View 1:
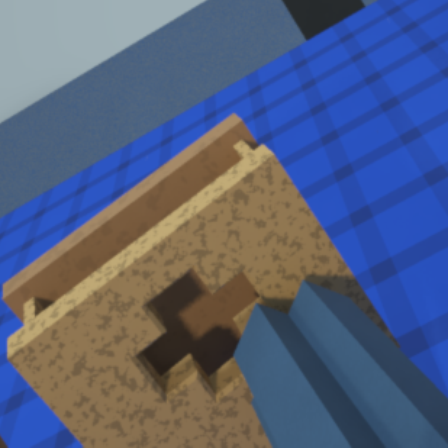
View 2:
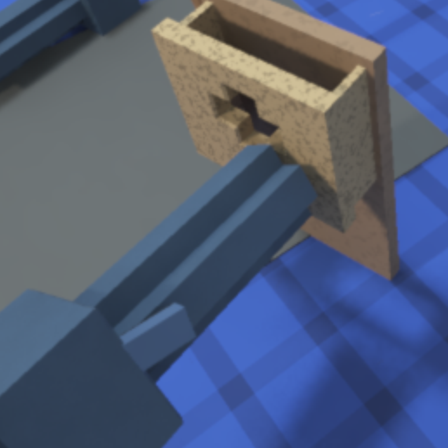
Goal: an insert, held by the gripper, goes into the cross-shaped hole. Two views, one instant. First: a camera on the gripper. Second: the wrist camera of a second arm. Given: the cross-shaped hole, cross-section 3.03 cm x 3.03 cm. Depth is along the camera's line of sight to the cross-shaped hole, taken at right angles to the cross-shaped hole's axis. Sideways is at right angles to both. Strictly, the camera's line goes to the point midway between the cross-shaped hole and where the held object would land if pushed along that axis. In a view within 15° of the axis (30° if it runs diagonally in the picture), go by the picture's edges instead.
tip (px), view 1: x=300, y=349
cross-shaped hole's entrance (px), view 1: x=205, y=335
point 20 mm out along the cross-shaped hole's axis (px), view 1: x=232, y=391
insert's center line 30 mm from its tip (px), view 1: x=355, y=427
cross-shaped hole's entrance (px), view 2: x=246, y=123
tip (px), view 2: x=279, y=180
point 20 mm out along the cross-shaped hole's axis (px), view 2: x=206, y=162
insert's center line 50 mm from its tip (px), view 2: x=174, y=283
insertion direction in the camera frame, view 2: [0.56, -0.64, 0.52]
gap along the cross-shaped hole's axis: 5.2 mm
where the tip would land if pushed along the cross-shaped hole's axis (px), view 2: x=289, y=170
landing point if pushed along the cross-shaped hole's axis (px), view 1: x=292, y=336
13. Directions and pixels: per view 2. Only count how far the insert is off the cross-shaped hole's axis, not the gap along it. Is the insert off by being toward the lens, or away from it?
Away from the lens, 4.0 mm.
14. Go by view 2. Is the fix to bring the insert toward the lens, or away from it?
Toward the lens, 4.0 mm.
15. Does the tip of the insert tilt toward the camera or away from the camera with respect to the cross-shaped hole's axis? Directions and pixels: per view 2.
away
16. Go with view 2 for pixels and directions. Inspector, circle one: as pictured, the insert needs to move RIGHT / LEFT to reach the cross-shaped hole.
Left
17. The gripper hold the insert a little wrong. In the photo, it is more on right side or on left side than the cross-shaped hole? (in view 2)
Right side
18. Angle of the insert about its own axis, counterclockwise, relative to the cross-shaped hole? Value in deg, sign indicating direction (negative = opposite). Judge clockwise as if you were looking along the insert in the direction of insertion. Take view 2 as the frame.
+31
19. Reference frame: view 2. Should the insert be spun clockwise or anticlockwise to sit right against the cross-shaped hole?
clockwise
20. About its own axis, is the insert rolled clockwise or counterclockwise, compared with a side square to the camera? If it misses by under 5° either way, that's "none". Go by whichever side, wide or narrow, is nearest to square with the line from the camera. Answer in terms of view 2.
clockwise
